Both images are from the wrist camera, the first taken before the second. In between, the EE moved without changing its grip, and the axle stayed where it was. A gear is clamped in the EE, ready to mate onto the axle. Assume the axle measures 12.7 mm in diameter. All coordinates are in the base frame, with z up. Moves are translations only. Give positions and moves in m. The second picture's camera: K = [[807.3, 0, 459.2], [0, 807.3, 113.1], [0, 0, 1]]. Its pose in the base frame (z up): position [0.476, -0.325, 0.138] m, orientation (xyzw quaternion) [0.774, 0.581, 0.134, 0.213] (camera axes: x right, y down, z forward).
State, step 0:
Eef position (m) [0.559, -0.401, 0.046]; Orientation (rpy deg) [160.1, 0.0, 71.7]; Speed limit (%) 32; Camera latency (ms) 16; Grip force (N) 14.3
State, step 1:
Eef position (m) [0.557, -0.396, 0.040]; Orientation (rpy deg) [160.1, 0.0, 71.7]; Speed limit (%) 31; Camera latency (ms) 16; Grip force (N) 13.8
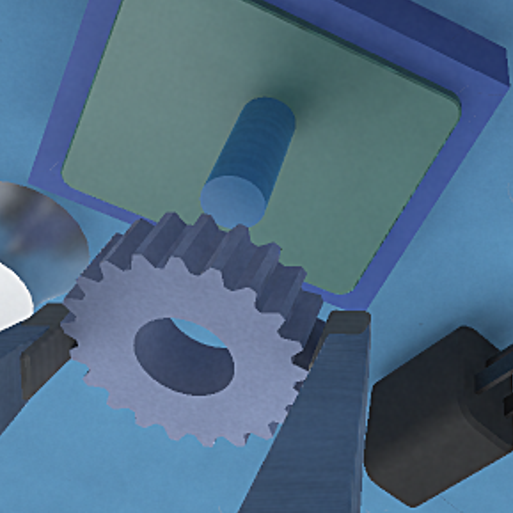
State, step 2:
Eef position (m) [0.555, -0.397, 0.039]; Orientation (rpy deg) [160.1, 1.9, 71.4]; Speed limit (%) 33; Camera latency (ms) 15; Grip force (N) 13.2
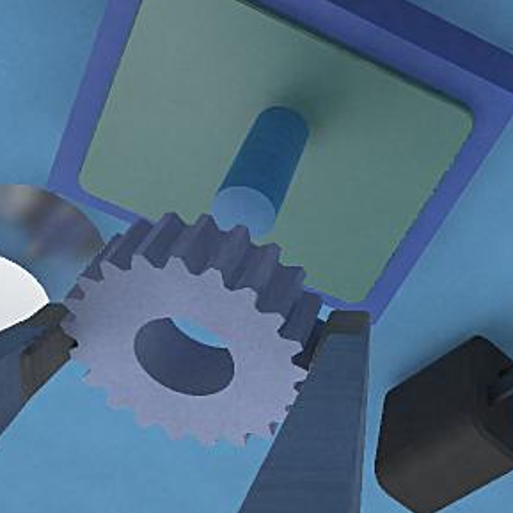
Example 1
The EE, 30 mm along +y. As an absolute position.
[0.555, -0.367, 0.039]
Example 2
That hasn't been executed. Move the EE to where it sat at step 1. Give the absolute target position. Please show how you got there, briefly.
Now at [0.555, -0.397, 0.039]
Move by [0.002, 0.001, 0.001]
x: 0.555 + 0.002 = 0.557
y: -0.397 + 0.001 = -0.396
z: 0.039 + 0.001 = 0.040
Answer: [0.557, -0.396, 0.040]
